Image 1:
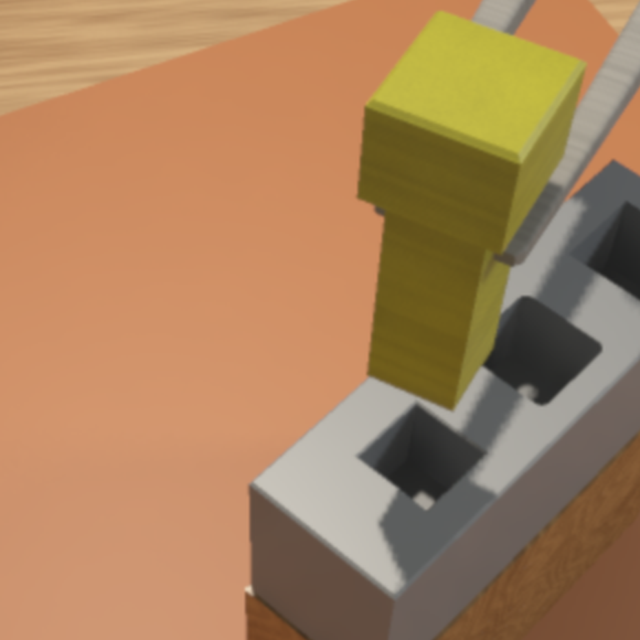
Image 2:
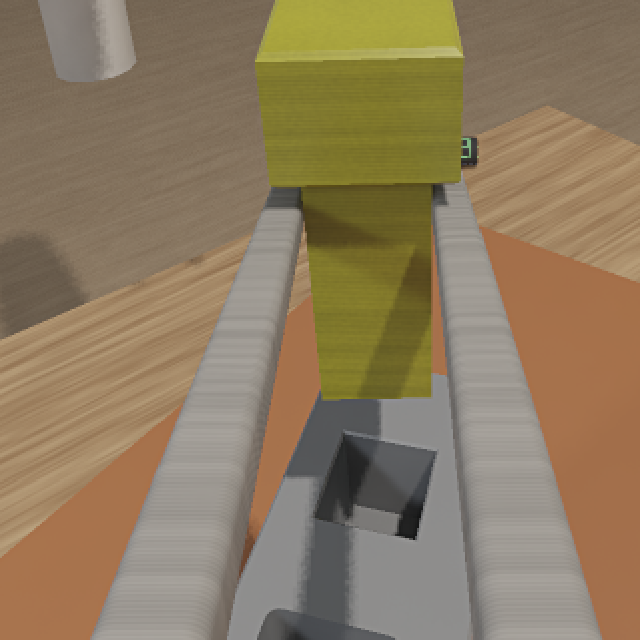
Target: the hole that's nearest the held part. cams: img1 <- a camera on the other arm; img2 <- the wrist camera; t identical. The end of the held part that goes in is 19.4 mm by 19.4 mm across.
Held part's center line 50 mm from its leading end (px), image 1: [462, 171]
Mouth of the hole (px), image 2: [377, 481]
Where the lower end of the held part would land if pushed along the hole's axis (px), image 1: [414, 453]
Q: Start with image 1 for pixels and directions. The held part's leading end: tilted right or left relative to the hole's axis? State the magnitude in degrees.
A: 0 degrees
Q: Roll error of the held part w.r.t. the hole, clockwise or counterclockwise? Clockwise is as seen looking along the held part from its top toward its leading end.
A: Counterclockwise
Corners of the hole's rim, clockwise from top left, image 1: [357, 456], [416, 402], [485, 452], [427, 509]
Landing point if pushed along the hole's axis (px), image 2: [384, 478]
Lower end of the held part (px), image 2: [377, 357]
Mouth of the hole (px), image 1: [421, 454]
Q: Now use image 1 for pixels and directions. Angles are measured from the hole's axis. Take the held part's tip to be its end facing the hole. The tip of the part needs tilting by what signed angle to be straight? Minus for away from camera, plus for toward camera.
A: -3°
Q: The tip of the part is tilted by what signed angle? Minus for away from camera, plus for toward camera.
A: +3°
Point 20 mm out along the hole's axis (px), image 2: [373, 411]
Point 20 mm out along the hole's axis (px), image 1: [430, 401]
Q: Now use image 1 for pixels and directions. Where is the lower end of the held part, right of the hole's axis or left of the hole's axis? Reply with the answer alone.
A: Left
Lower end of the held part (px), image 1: [430, 361]
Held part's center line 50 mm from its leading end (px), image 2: [366, 126]
